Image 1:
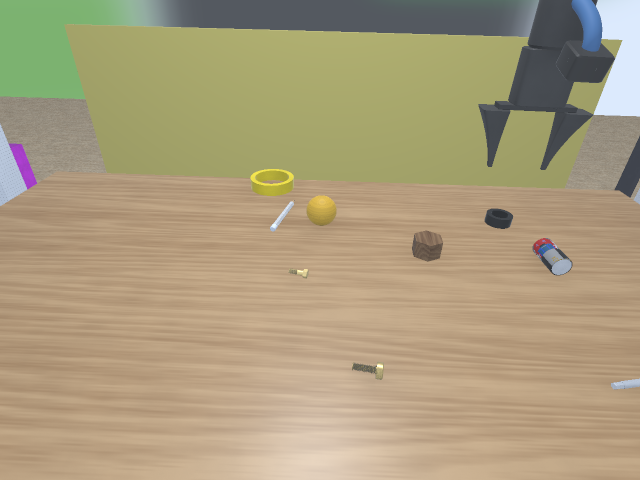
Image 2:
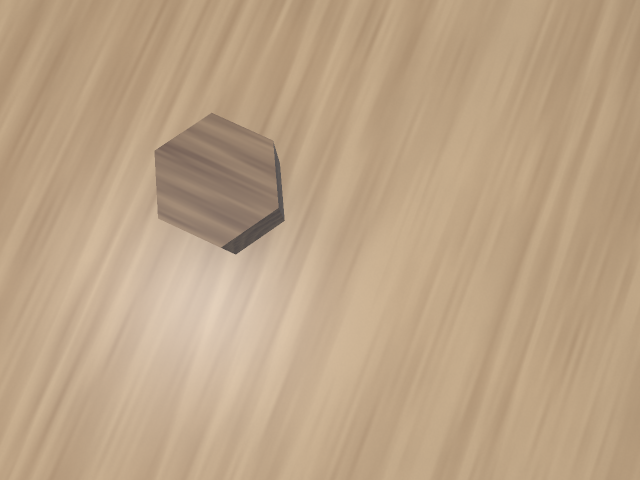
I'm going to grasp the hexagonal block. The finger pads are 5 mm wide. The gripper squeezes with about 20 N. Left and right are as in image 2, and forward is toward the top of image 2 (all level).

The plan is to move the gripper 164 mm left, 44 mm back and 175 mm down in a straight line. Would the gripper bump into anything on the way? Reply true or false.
false
